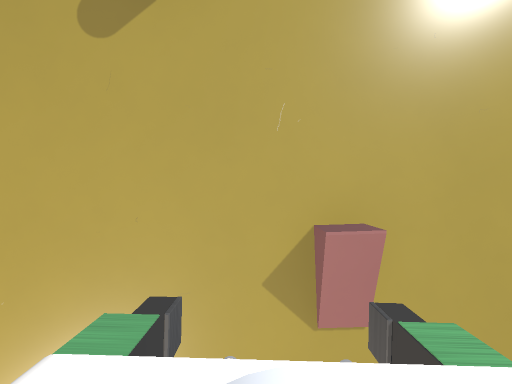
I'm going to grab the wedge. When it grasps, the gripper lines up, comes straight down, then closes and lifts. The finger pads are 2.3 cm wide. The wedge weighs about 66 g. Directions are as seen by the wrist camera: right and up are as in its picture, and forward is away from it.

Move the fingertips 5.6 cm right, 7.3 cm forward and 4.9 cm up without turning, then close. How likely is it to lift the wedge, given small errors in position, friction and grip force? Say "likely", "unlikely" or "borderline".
borderline
